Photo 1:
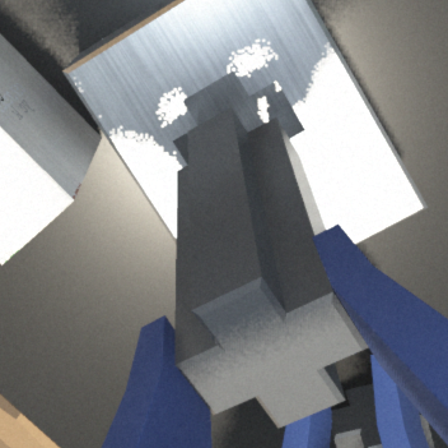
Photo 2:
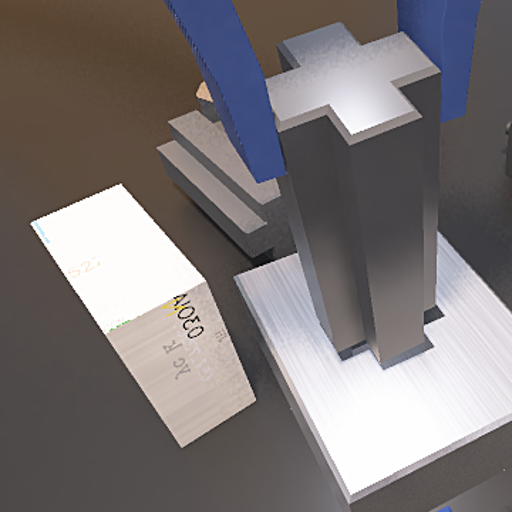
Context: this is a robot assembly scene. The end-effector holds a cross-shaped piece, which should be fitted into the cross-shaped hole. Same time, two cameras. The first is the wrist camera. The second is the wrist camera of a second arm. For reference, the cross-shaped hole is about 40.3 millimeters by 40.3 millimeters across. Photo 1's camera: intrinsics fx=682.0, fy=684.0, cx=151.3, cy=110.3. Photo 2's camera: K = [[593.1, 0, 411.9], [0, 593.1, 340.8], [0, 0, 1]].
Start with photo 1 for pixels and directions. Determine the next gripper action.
Swing the cross-shaped piece's rear end 8° toward the viewer, pivoting on its tip. Move the cross-shaped piece 2 mm to the right and 6 mm toward the viewer. Then slide it straight in.
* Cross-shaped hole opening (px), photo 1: [238, 135]
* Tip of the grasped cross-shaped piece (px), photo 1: [237, 161]
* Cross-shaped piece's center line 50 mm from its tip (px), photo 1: [252, 250]
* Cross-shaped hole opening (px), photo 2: [382, 319]
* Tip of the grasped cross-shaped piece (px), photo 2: [376, 313]
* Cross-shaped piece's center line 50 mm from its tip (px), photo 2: [362, 208]
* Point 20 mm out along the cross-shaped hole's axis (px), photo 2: [378, 279]
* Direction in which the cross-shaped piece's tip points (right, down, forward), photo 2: [0.02, 0.51, 0.86]
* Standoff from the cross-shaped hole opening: 10 mm
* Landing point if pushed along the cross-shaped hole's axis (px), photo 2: [378, 332]
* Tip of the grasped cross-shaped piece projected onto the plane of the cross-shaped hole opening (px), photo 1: [235, 152]
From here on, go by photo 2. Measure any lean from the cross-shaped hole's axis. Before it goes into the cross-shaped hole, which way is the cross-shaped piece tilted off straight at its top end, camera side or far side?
Camera side
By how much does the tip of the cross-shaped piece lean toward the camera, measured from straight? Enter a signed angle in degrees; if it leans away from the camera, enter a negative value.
-8°
